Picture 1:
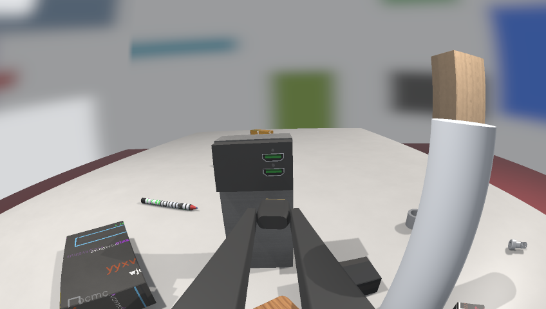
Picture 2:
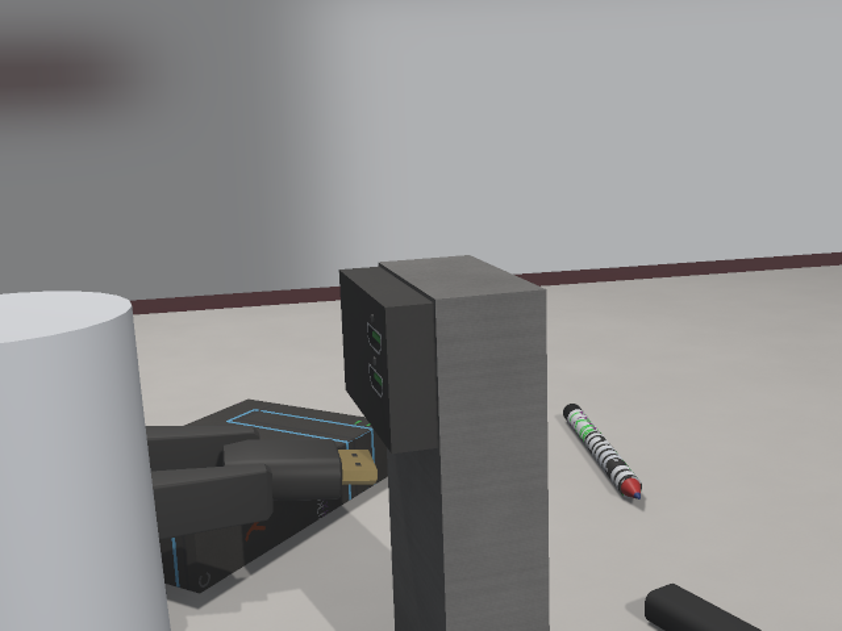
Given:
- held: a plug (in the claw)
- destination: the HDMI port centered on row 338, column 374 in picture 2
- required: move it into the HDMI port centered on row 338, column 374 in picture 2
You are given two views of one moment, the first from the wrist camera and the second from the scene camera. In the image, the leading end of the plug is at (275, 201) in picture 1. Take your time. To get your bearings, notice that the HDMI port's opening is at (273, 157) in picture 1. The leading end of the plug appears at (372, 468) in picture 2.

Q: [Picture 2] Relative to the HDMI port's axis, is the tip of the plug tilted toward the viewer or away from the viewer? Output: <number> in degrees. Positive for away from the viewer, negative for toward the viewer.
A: -1.2
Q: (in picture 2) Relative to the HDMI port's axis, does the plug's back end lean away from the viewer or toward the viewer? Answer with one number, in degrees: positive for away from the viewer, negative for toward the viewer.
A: +1.2
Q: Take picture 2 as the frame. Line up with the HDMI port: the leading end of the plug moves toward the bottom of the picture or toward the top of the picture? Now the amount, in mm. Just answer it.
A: 31.4 mm up
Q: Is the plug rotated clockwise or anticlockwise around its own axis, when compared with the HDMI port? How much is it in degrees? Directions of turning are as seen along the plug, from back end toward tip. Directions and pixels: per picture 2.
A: 2.2° clockwise
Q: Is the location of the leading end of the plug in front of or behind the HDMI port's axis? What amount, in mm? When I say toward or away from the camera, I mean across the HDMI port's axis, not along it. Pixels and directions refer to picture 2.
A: 9.5 mm behind
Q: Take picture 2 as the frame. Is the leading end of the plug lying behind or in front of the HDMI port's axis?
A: Behind
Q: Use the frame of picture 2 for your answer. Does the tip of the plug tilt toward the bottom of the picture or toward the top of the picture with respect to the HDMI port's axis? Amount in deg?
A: 6.5° down
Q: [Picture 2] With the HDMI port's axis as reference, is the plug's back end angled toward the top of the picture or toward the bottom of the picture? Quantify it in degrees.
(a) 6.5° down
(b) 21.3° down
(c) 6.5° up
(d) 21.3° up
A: c
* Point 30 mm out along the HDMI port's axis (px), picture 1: (273, 170)
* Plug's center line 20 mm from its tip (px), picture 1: (273, 212)
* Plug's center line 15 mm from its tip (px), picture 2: (312, 468)
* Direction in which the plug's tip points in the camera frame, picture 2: [0.98, 0.02, 0.22]
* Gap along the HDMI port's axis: 1.9 mm
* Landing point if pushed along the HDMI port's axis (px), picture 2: (380, 467)
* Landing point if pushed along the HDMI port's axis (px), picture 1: (275, 200)
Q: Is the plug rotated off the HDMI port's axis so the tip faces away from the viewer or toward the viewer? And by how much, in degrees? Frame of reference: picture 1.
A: 5.8° away
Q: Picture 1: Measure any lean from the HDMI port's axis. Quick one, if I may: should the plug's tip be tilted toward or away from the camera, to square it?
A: Toward
